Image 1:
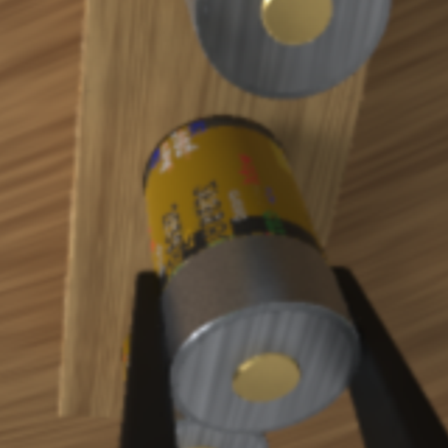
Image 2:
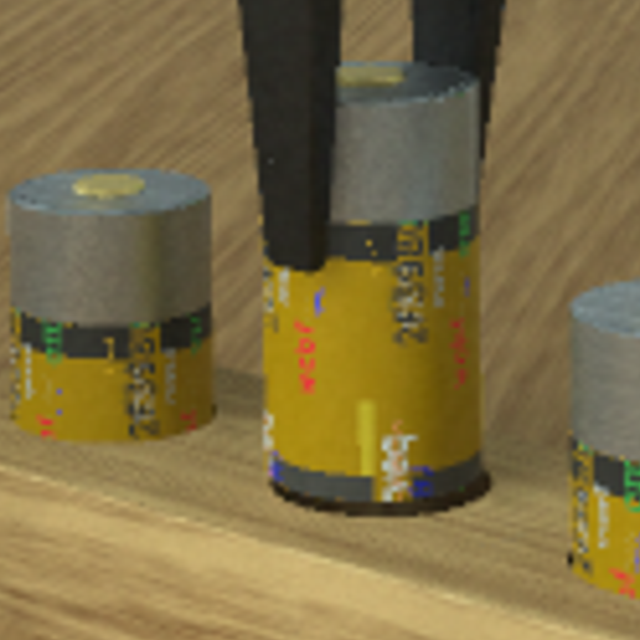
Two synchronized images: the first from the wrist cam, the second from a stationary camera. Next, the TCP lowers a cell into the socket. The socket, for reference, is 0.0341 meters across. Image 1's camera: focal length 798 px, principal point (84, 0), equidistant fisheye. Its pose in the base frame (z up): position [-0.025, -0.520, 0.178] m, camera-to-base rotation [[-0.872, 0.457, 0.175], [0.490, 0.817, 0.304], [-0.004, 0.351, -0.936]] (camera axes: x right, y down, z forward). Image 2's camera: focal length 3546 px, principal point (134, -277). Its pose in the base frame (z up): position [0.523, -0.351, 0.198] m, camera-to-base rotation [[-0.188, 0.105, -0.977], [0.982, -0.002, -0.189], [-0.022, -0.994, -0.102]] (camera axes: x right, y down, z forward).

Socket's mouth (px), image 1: (216, 179)
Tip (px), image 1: (216, 179)
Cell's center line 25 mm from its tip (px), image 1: (233, 246)
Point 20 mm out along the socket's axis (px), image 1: (229, 231)
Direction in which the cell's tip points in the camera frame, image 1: [0.00, -0.35, 0.94]
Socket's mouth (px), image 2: (380, 481)
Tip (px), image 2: (374, 470)
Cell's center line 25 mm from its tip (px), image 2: (371, 311)
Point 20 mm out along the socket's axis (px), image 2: (378, 354)
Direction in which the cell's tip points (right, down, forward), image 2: [0.02, 0.99, 0.10]
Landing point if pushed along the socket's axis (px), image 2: (374, 480)
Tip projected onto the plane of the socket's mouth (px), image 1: (215, 175)
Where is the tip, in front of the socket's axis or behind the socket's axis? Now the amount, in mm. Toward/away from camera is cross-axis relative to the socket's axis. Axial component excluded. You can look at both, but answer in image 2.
0.4 mm behind
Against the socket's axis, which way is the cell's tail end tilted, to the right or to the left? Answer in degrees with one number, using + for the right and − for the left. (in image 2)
0
